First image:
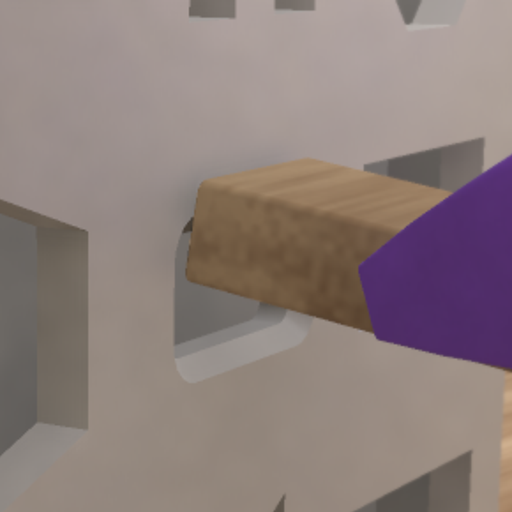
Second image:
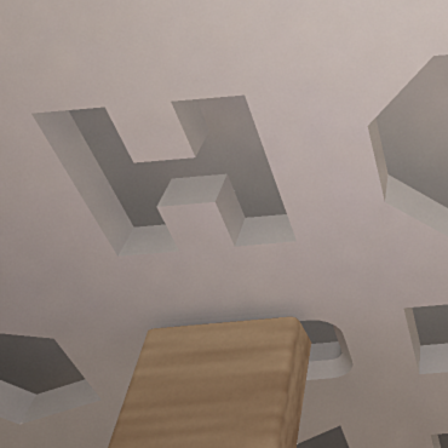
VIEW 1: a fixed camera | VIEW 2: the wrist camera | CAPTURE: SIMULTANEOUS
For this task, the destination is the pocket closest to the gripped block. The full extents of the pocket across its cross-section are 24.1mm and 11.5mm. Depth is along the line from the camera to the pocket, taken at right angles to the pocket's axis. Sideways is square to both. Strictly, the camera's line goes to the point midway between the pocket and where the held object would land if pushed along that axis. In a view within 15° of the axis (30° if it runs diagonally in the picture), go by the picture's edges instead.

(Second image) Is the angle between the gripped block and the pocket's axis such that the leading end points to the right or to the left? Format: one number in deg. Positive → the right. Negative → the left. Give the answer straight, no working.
-4

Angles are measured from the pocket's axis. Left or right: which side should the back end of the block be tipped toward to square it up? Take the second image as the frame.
Left

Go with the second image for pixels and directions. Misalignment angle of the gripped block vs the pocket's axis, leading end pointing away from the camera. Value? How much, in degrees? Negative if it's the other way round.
-8

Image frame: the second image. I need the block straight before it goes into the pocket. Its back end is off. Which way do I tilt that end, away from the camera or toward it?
Toward the camera.

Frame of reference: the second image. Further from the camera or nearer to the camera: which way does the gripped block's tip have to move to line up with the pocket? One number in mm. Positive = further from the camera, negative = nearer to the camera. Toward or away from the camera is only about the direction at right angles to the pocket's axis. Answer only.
5.1

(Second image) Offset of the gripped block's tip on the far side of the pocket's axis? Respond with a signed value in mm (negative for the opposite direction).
-5.1
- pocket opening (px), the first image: (249, 283)
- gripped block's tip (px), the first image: (249, 217)
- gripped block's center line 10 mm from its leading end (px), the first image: (345, 242)
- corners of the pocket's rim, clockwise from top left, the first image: (186, 239), (309, 207), (306, 322), (184, 365)
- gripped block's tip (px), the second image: (232, 336)
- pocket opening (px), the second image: (258, 355)
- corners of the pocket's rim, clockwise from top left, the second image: (168, 340), (327, 327), (342, 370), (194, 382)
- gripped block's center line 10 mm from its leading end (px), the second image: (214, 407)
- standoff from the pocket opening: 0.9 mm
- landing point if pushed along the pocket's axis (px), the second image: (233, 331)
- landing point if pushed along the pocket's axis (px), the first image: (241, 216)
